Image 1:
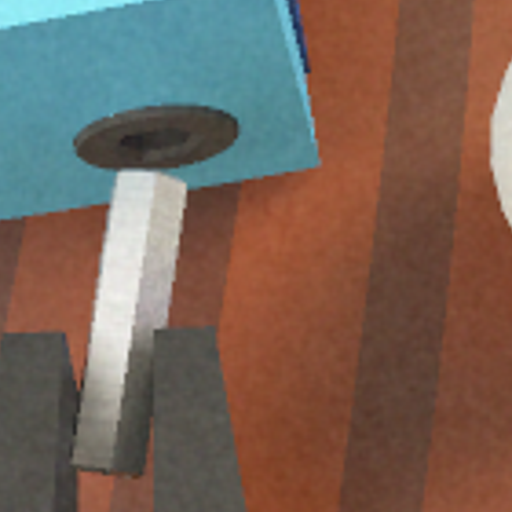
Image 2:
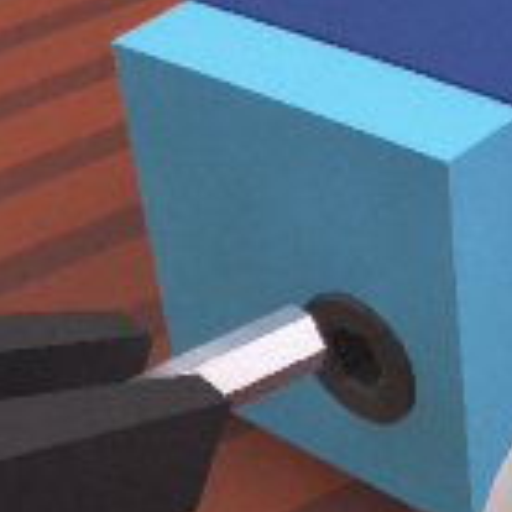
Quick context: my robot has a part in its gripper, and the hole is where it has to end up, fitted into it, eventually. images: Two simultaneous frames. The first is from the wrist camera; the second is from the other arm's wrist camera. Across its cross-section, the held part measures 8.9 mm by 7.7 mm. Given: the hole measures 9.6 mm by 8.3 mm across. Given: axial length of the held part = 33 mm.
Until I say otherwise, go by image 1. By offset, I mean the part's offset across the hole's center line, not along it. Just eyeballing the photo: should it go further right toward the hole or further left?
It should go further right.
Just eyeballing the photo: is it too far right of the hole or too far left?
It's too far left.
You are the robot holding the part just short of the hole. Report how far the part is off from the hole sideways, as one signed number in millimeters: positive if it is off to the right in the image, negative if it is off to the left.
-1 mm
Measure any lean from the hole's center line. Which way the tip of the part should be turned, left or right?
It should be turned to the left.
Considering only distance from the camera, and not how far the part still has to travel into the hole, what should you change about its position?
Move it farther from the camera
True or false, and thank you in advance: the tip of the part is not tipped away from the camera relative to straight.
True
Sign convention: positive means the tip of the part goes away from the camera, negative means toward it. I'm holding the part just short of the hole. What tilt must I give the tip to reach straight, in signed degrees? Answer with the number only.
3
